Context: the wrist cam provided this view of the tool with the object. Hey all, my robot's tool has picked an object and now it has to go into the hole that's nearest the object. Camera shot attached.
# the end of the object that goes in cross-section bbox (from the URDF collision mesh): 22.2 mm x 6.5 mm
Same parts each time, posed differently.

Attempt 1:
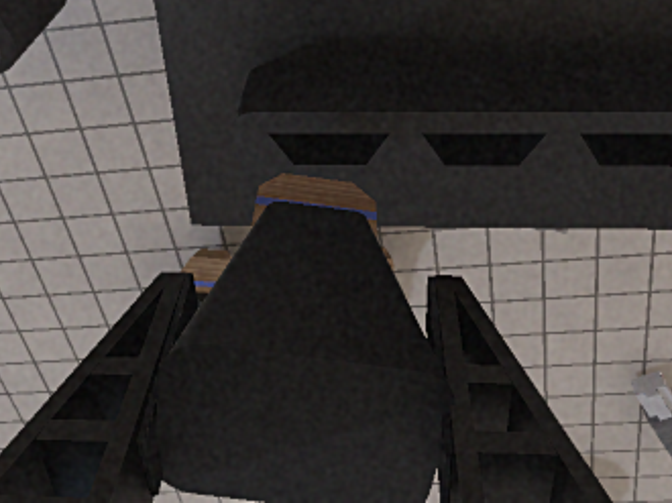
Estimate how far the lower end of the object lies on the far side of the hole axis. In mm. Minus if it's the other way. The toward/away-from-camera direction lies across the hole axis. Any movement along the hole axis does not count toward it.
0.2
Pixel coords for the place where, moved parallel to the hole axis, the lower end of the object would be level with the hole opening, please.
[320, 149]
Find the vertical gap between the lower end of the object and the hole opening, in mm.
11.9 mm

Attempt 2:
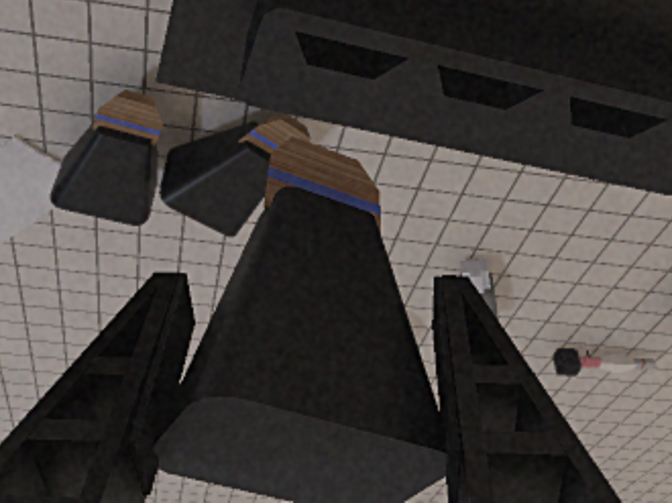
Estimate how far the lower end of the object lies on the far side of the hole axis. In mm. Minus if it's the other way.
2.5
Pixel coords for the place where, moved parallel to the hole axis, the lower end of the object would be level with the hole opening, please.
[322, 67]
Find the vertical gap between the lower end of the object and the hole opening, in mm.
24.3 mm

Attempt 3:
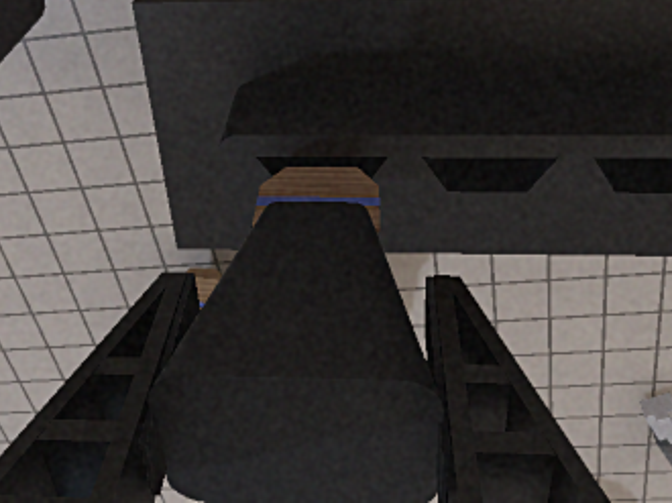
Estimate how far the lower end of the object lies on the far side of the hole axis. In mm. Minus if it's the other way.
0.0
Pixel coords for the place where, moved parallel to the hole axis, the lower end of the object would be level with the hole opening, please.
[322, 174]
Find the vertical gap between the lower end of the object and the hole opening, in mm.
0.3 mm

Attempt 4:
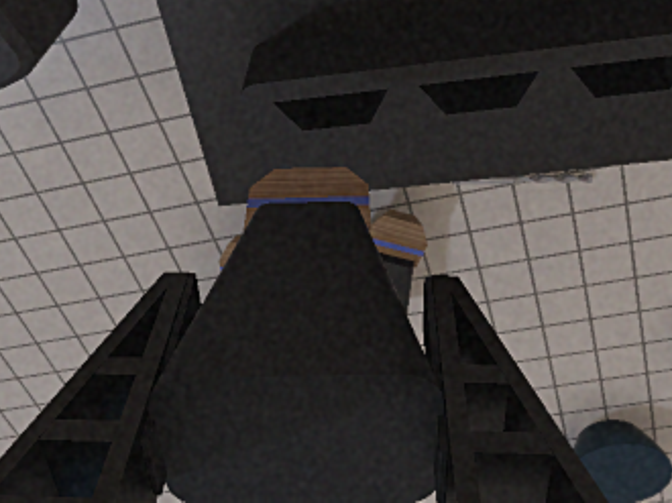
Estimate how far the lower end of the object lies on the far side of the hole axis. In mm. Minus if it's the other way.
1.0
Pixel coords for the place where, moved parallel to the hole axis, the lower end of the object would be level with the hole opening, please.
[316, 114]
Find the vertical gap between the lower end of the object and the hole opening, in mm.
21.2 mm

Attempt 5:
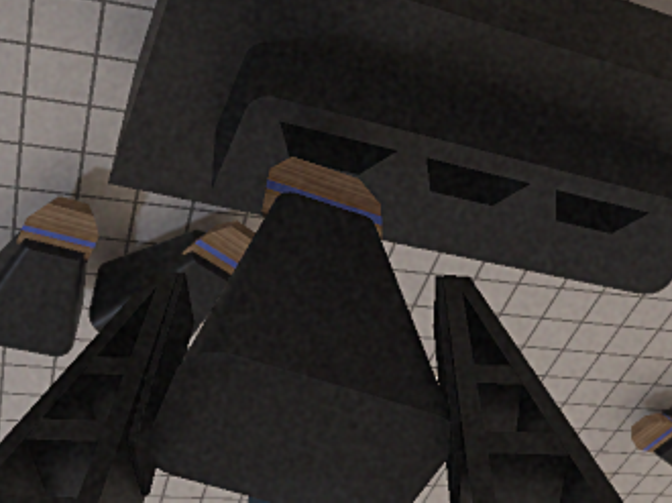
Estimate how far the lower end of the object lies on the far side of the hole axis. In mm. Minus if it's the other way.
0.5
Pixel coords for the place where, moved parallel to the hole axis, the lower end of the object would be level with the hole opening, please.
[319, 155]
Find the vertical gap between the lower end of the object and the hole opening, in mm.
5.8 mm

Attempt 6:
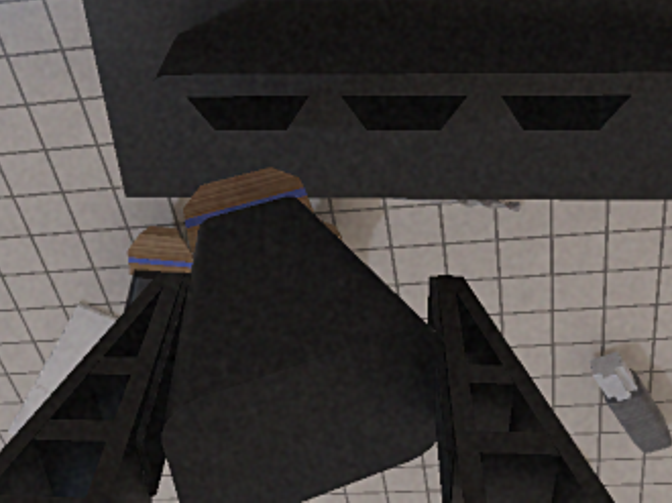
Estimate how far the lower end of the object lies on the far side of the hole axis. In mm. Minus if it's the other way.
6.9
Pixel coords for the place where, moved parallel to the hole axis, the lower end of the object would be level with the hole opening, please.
[248, 140]
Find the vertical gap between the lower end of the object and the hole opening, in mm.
14.3 mm
